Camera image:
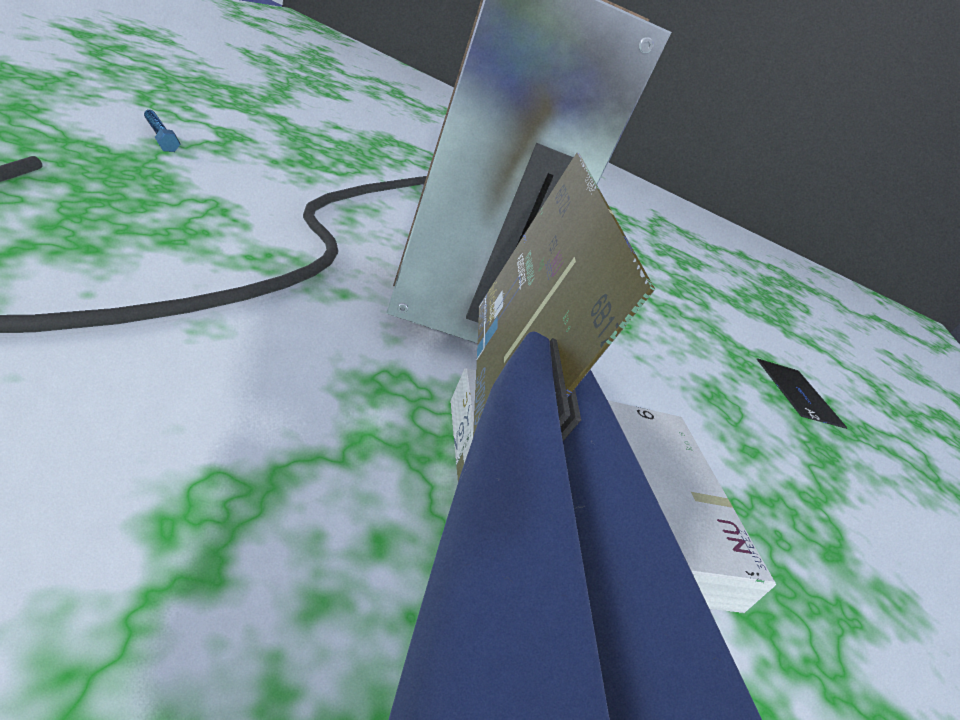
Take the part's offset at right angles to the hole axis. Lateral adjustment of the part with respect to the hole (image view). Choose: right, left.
Left

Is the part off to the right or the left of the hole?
It's off to the right.

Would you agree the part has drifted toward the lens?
Yes

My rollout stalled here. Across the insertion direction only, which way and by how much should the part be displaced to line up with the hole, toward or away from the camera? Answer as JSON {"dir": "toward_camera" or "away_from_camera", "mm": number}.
{"dir": "away_from_camera", "mm": 17}

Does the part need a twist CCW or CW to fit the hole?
It needs a 9° twist CCW.

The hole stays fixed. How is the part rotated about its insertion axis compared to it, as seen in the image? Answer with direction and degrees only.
clockwise 9 degrees

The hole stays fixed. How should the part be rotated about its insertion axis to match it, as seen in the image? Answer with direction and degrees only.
counterclockwise 9 degrees

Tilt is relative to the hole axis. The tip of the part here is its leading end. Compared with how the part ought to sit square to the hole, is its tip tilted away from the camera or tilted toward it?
Away from the camera
